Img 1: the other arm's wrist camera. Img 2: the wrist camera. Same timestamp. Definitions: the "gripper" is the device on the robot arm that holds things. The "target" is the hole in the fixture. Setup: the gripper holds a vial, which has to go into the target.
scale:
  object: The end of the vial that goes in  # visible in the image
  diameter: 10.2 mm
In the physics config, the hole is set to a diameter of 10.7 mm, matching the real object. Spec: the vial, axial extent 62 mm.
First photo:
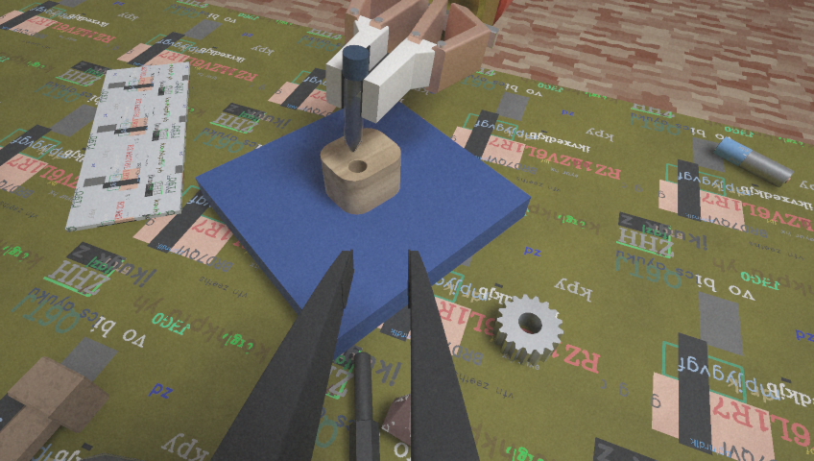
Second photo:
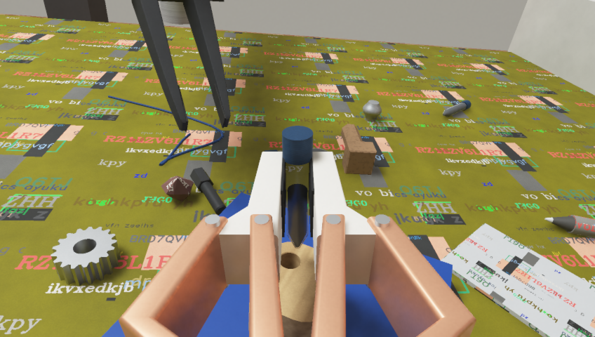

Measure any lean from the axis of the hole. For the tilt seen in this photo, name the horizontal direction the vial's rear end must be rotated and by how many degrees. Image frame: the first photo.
Left, 5°
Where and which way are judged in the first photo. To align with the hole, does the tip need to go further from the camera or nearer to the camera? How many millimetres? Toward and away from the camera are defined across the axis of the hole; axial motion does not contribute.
Nearer, 1.8 mm
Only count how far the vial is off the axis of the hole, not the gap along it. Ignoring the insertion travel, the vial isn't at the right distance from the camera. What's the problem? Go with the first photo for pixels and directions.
It's too far from the camera.
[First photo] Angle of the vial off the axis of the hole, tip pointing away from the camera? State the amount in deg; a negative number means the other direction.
3
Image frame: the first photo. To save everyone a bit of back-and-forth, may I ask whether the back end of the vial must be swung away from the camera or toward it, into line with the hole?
Away
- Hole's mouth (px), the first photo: [357, 165]
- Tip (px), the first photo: [352, 151]
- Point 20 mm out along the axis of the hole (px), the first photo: [355, 138]
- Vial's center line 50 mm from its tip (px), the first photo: [355, 74]
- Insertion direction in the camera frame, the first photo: [-0.04, 0.64, 0.77]
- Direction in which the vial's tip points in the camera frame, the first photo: [-0.12, 0.60, 0.79]
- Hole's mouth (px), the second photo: [290, 260]
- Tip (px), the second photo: [297, 246]
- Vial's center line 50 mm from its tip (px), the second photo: [297, 158]
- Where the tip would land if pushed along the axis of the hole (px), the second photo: [295, 260]
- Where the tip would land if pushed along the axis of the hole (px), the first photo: [353, 164]
